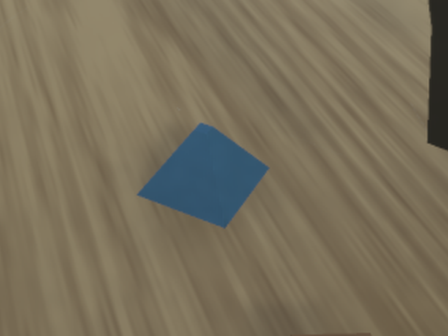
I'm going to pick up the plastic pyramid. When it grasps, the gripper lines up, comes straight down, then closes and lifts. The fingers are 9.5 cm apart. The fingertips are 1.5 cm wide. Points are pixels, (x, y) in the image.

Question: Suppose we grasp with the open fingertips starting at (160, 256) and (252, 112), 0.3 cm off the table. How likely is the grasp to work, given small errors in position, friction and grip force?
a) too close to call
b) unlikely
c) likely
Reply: a
